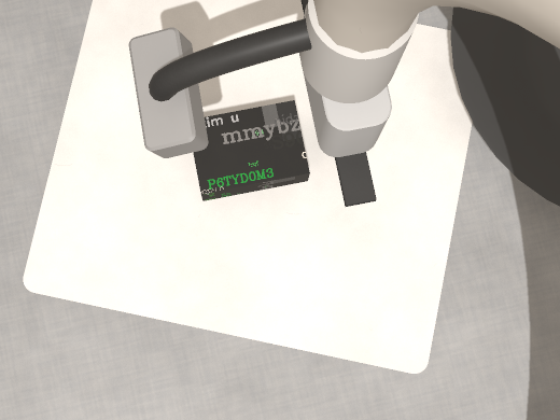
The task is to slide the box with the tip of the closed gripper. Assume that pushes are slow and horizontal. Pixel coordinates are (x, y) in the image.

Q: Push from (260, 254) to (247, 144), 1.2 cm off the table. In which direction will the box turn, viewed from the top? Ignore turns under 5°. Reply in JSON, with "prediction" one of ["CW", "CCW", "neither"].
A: {"prediction": "neither"}
